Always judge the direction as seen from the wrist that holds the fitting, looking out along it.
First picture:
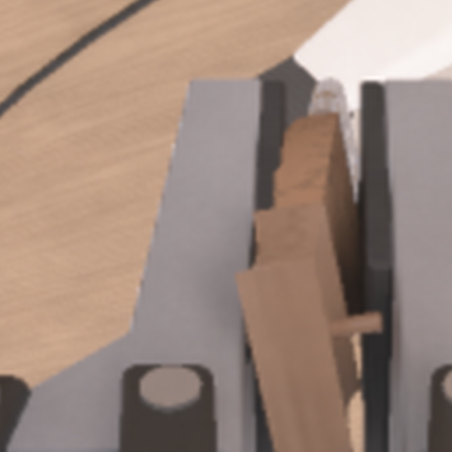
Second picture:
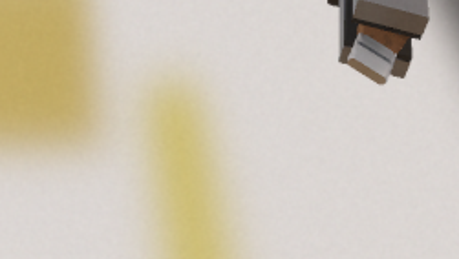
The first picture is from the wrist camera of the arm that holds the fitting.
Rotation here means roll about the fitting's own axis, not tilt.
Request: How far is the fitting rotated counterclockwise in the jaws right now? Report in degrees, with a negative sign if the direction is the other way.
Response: 11
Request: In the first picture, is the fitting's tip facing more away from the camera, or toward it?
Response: Away
